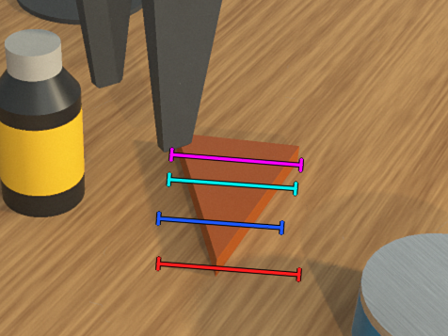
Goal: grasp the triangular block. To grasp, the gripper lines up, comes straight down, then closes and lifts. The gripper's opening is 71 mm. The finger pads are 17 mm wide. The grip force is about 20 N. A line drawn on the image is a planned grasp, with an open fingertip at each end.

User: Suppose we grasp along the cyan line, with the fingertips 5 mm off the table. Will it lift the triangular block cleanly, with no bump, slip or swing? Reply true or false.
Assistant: true
